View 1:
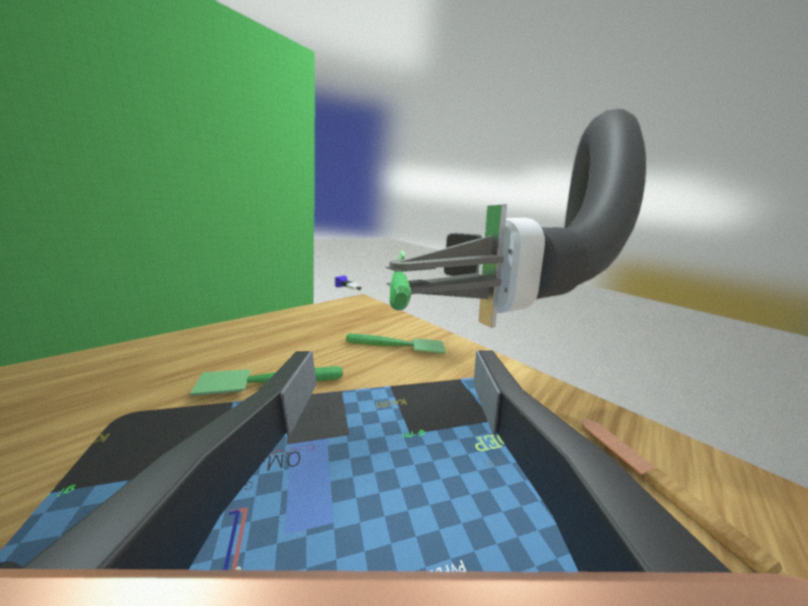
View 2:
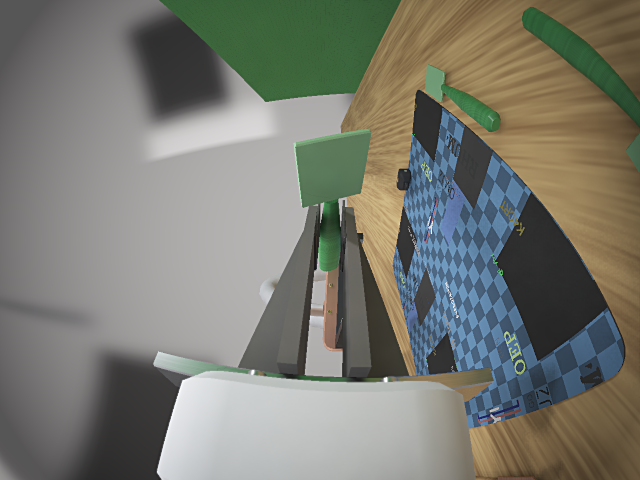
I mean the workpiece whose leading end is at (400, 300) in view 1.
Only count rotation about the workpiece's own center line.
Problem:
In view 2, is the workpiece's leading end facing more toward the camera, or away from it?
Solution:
away
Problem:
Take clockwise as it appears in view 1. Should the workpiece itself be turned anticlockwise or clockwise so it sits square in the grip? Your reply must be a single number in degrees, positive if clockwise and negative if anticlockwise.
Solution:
-20
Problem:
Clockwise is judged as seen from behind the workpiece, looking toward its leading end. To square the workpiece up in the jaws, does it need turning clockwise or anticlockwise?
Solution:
clockwise
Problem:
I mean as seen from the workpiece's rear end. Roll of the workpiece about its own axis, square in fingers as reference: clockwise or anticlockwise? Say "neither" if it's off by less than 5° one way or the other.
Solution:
anticlockwise
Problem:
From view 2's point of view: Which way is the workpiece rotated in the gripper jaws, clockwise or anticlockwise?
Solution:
anticlockwise
